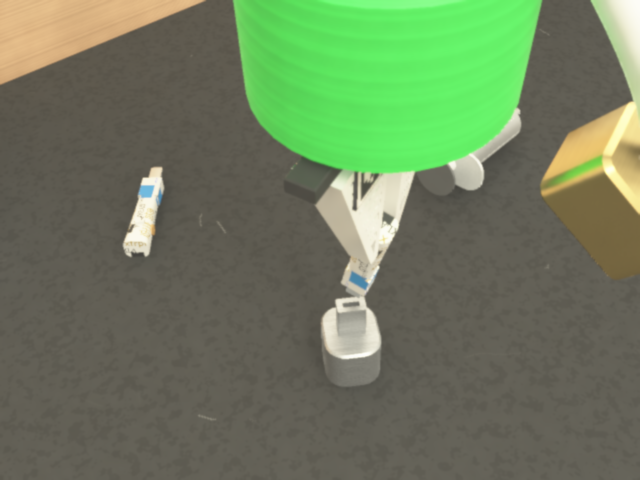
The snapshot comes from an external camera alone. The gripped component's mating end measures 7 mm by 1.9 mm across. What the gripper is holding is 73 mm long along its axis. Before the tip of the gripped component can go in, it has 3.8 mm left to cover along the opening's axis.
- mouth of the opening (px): [351, 304]
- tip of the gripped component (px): [353, 293]
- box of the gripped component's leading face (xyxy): [345, 287, 360, 298]
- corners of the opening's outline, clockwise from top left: [341, 303], [359, 301], [360, 305], [342, 307]
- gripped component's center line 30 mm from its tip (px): [362, 268]
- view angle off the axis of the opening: 42 deg
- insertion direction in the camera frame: [0.03, 0.73, 0.69]
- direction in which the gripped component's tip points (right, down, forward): [-0.08, 0.40, 0.91]
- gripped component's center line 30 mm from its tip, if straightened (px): [353, 245]
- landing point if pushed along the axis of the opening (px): [353, 298]
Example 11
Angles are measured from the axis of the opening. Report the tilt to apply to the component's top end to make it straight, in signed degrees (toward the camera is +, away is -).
-23°
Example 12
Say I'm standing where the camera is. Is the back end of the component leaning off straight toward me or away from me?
Toward
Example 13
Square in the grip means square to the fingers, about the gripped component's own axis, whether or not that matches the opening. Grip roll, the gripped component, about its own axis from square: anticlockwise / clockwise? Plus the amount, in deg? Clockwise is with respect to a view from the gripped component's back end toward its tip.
anticlockwise, 1 deg
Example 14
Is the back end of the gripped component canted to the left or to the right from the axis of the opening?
right
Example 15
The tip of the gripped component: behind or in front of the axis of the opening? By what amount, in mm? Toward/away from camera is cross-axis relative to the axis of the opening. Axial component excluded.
behind, 3.4 mm
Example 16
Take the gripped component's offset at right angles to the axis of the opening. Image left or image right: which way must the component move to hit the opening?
Image left
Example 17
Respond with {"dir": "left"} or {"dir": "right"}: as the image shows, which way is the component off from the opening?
{"dir": "right"}
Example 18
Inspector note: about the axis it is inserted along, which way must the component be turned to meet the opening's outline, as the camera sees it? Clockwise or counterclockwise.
counterclockwise
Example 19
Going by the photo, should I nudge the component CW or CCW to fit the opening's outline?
Nudge it 37° CCW.
